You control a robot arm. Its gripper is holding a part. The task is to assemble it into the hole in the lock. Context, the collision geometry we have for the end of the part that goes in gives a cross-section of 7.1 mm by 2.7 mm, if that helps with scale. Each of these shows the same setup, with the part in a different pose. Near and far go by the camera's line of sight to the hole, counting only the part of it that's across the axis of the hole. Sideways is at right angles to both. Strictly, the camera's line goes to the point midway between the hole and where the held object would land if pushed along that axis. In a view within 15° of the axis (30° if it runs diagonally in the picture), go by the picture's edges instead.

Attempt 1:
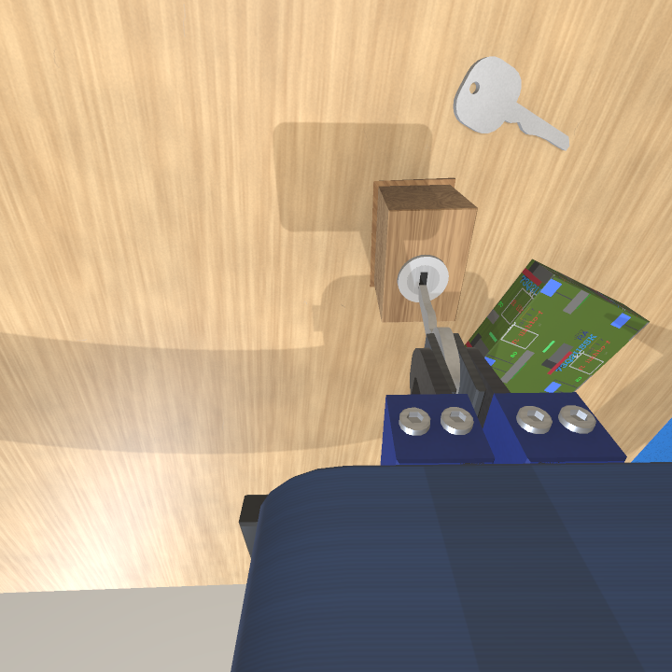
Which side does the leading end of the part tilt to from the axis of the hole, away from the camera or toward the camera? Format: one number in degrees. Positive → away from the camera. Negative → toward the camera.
-4
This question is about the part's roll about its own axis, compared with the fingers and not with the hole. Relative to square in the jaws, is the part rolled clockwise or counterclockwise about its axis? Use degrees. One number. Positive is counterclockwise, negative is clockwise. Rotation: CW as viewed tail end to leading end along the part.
0
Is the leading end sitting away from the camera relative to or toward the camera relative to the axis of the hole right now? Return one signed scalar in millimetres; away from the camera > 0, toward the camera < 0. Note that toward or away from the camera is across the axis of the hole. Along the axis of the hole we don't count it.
-1.1
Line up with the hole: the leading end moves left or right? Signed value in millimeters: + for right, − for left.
+1.3
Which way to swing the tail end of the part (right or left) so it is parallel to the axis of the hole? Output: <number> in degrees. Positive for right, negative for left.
+6

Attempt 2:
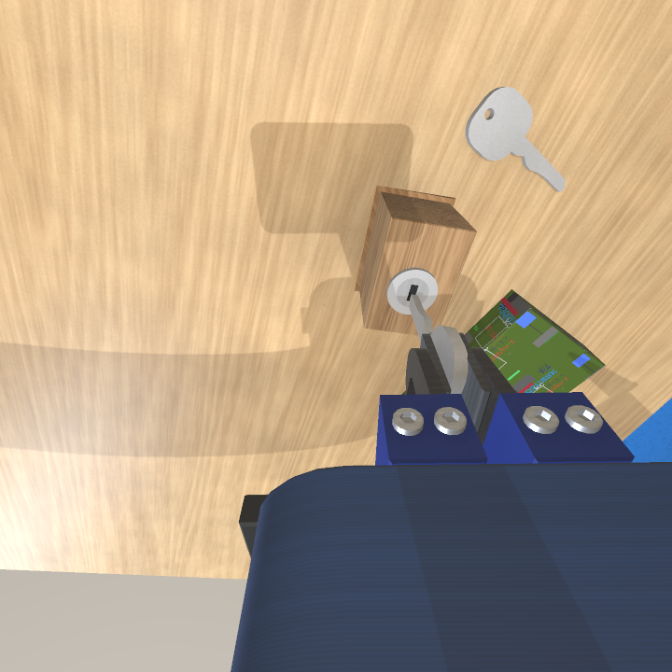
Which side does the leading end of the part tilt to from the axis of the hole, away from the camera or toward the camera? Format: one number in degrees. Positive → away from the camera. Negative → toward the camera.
0
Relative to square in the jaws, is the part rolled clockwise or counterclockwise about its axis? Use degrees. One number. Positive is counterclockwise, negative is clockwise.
-10
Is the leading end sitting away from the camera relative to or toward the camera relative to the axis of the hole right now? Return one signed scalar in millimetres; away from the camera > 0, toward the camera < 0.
+0.1
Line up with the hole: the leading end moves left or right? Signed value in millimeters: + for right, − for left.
0.0
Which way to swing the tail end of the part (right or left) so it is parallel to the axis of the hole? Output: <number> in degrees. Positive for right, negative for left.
0

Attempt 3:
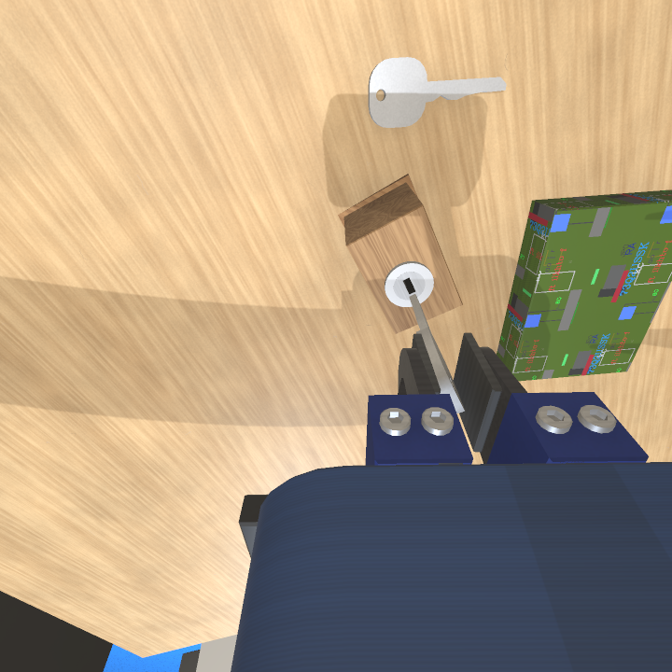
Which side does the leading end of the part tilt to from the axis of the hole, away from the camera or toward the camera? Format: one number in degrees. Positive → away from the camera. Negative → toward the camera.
0
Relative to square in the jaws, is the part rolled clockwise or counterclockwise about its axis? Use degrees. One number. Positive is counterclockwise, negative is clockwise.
+28
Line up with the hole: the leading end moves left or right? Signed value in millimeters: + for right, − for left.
+0.1
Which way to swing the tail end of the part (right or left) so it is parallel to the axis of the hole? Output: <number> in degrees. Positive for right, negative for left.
0

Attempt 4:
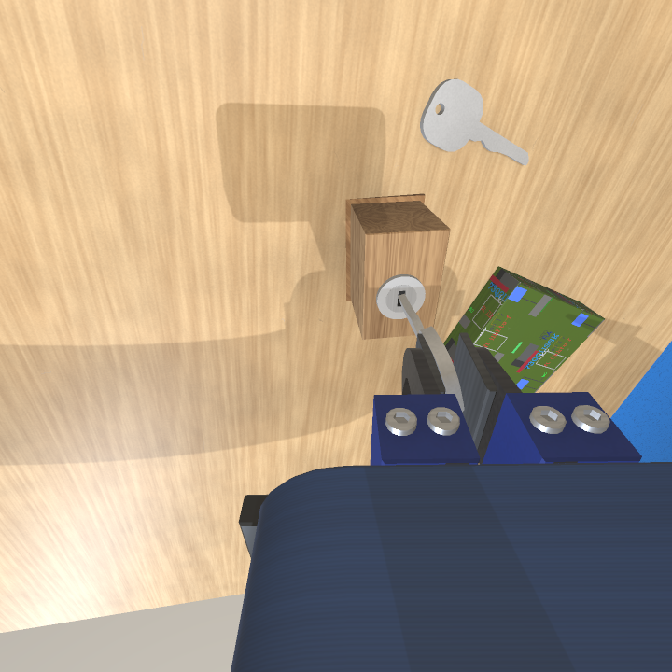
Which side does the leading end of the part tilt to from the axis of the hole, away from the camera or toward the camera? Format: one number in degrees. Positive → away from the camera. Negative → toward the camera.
+1
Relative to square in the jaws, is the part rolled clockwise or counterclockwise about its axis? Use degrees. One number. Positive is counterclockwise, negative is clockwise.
+18
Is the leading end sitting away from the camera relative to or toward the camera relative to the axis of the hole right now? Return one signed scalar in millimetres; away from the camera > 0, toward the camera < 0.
-4.3

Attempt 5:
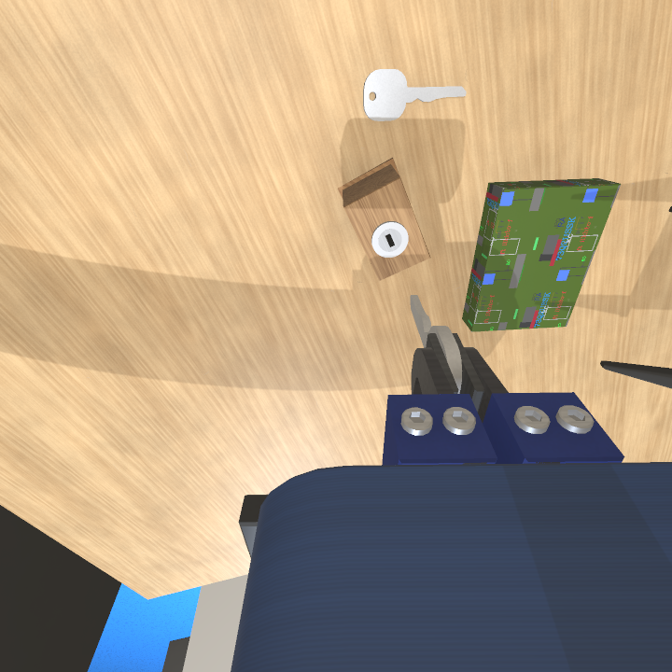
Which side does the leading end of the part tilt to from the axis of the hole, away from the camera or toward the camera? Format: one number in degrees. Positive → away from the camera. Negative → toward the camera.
0
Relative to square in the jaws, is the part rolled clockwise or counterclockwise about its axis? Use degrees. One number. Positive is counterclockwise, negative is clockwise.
0
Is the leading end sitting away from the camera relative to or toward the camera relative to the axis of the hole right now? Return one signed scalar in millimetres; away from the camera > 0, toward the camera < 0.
-1.1
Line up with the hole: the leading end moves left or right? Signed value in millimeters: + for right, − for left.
-1.3
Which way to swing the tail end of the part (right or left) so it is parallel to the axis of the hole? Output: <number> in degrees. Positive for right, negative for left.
0

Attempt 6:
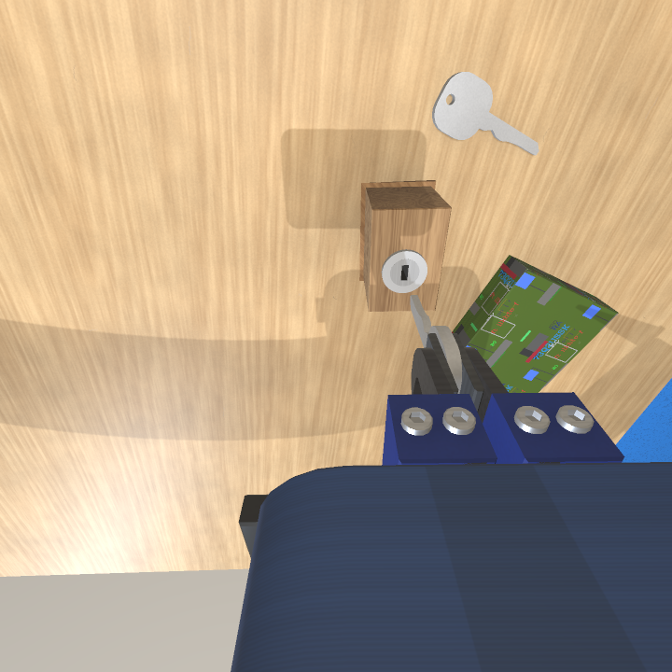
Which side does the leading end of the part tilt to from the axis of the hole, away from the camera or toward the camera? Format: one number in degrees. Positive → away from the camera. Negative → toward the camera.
0
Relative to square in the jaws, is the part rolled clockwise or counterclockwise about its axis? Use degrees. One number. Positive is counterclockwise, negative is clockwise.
0
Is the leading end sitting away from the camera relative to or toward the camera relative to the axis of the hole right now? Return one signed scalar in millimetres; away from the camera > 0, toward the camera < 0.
0.0
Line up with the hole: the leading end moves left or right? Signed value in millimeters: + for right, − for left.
0.0
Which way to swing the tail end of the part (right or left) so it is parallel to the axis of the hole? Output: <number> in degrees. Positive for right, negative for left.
0

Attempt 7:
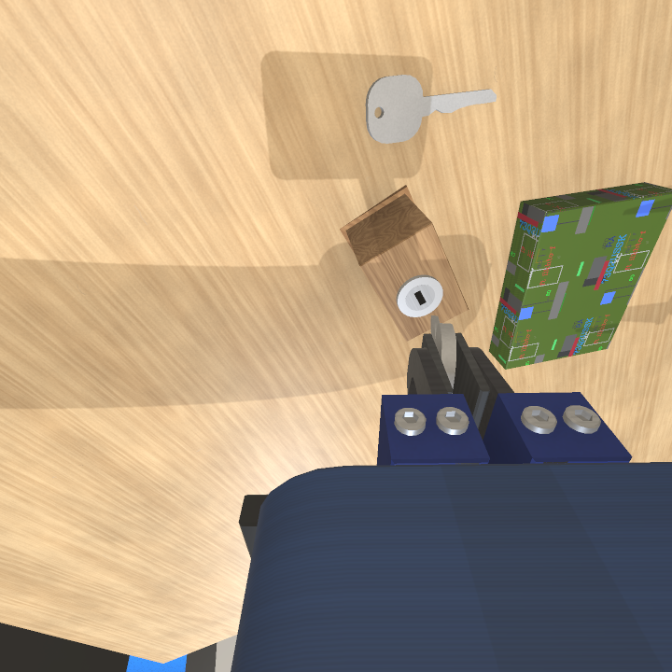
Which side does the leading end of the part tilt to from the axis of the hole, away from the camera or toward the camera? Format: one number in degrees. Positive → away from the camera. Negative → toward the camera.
+23
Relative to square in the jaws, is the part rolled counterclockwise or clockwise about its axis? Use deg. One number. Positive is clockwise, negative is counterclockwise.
+1
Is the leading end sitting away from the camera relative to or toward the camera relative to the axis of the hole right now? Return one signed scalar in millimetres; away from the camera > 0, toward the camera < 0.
+1.3
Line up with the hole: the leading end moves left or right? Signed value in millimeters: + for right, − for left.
-0.7
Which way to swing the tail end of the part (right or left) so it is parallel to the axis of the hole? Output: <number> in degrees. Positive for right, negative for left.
+7

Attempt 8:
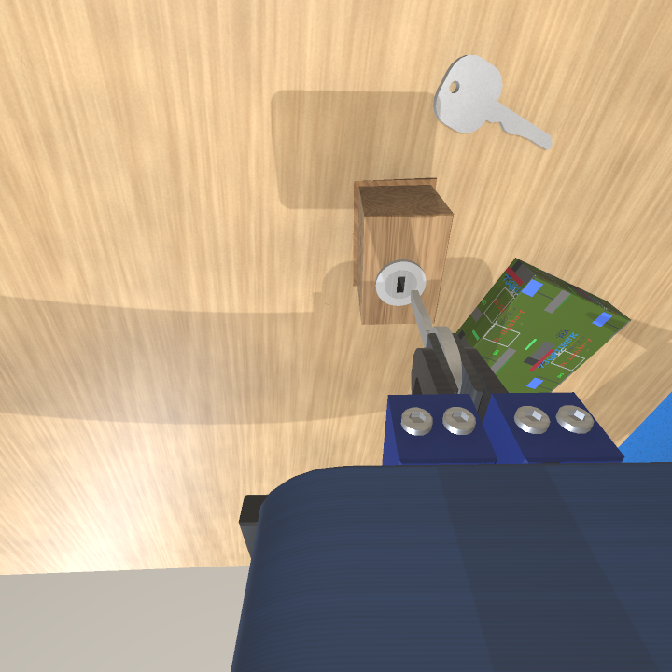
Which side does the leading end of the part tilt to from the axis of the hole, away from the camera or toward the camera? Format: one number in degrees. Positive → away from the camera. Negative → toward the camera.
0
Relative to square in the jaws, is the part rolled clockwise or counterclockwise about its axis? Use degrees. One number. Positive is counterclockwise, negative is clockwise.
0
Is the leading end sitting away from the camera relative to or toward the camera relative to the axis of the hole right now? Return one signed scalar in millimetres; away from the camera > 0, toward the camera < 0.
+1.7
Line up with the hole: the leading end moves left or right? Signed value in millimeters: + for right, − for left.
-4.0
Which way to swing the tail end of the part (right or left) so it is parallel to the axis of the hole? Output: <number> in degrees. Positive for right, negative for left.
0
